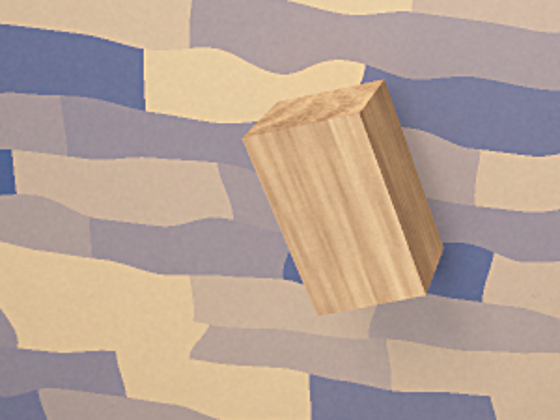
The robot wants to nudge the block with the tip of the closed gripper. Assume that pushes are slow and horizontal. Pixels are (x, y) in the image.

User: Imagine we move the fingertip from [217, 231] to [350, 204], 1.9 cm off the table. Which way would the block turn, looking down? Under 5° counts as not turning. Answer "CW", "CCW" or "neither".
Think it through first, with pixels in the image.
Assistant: In the image, it goes mostly right.
The center of mass is at [350, 197]. Projected to the push's height, it's at [345, 206].
The push's line passes through the center of mass.
Pushing right, through the center of mass, slides it with almost no turn.
Answer: neither
